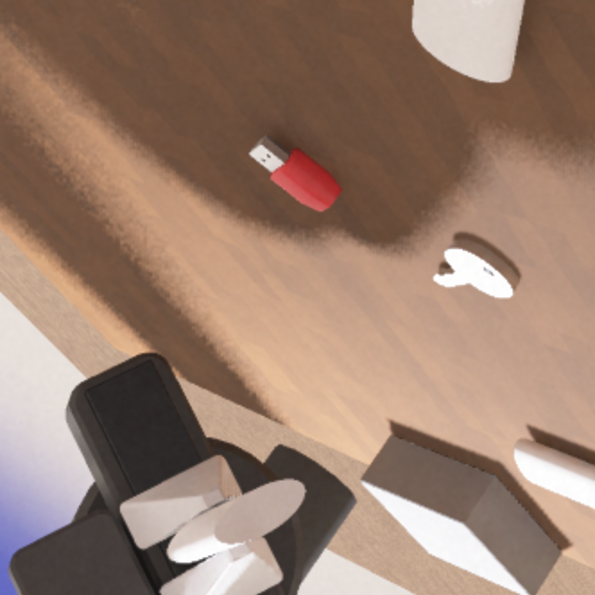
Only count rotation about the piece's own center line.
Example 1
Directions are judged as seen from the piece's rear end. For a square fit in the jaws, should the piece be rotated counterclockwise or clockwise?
counterclockwise
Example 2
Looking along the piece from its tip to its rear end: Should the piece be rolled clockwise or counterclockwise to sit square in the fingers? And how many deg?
clockwise, 3 deg
